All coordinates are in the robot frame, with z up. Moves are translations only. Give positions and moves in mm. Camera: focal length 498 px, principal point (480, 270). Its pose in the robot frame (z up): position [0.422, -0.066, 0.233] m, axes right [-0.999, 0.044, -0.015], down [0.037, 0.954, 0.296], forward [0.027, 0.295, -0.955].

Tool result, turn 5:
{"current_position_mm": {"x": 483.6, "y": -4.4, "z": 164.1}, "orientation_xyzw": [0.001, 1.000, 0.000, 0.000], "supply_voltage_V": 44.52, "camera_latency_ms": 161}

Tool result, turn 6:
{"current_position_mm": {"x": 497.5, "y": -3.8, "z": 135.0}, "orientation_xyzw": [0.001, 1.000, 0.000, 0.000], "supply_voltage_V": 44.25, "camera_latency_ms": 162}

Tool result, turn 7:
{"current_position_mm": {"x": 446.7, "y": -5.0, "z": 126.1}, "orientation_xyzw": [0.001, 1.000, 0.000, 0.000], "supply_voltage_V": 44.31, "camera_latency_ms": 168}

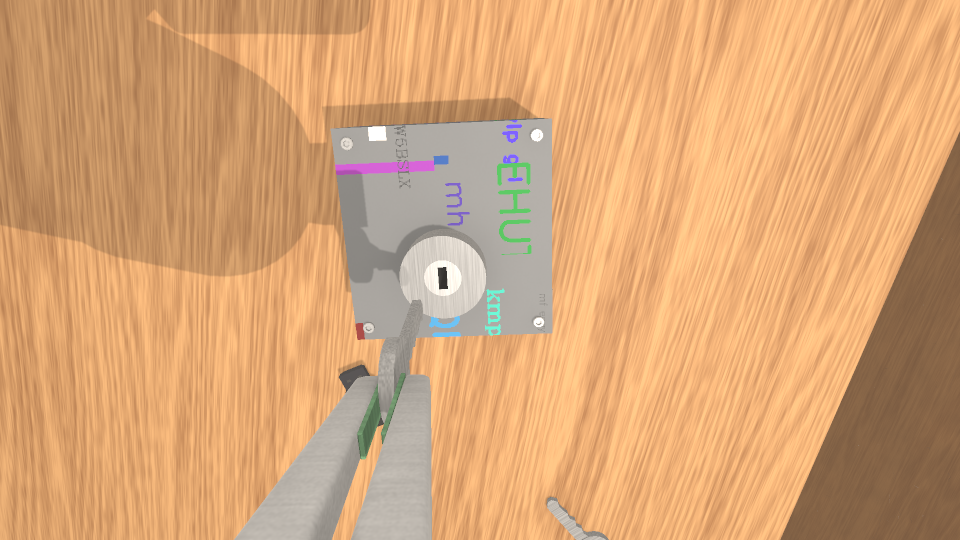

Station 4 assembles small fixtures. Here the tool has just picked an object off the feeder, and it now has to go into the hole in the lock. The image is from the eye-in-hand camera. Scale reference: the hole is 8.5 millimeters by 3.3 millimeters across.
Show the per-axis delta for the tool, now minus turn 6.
{"x": -50.8, "y": -1.2, "z": -8.9}
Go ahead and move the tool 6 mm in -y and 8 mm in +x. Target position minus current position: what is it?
{"x": 8.0, "y": -6.0, "z": 0.0}
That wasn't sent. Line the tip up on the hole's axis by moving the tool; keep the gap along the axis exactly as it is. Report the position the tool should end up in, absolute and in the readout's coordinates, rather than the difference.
{"x": 440.6, "y": -7.3, "z": 126.1}
